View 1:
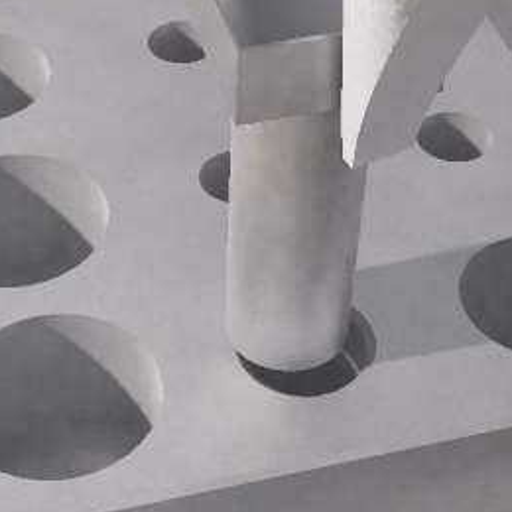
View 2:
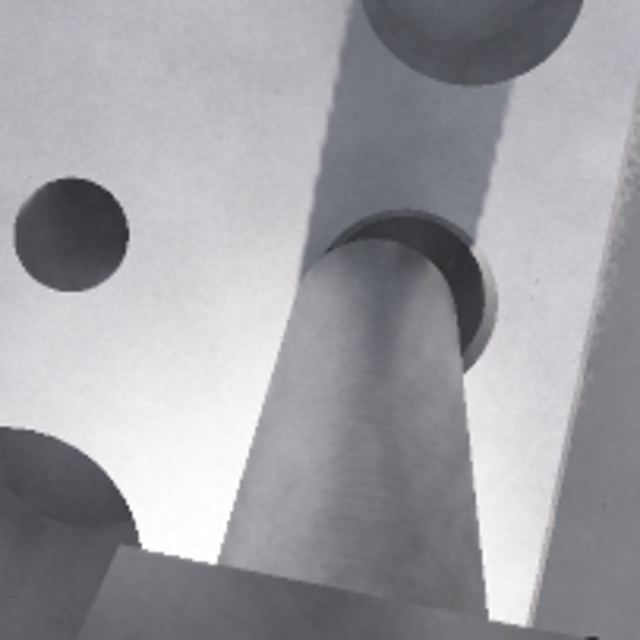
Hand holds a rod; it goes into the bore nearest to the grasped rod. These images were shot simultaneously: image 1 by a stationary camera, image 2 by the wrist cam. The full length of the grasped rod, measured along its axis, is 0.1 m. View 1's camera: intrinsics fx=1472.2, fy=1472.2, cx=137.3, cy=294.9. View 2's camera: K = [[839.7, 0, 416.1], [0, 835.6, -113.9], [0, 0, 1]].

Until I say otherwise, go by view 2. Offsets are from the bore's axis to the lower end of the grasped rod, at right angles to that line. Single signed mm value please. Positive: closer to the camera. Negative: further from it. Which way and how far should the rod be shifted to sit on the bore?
2.5

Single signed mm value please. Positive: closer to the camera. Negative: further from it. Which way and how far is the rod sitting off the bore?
-2.5

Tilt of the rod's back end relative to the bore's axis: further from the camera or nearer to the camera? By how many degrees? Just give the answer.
nearer, 1°

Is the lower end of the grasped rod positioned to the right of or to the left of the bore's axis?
left

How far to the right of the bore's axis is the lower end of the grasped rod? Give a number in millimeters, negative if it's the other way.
-5.1

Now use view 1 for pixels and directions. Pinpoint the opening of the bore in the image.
(305, 342)

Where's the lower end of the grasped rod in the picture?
(286, 330)

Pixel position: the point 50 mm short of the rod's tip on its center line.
(298, 171)

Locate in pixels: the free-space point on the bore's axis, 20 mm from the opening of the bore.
(309, 284)

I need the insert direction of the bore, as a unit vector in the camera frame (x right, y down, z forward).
[0.04, 0.68, 0.73]

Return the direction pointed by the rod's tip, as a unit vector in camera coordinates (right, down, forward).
[0.02, 0.68, 0.73]

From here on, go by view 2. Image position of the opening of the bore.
(404, 302)

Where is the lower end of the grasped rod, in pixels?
(374, 316)

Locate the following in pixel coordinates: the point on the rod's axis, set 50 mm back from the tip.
(354, 531)

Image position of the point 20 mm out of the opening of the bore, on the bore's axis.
(402, 368)

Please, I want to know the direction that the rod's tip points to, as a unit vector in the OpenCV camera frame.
[-0.01, 0.02, 1.00]

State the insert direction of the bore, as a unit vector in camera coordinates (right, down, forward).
[0.00, 0.00, 1.00]

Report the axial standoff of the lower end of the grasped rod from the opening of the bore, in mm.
0.4 mm

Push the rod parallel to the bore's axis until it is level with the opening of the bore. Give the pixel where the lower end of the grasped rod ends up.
(374, 315)

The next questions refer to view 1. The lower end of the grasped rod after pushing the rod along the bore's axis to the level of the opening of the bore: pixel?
(286, 331)

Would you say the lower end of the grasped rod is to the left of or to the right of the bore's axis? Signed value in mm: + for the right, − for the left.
-4.6

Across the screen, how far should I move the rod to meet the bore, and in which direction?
4.6 mm to the right
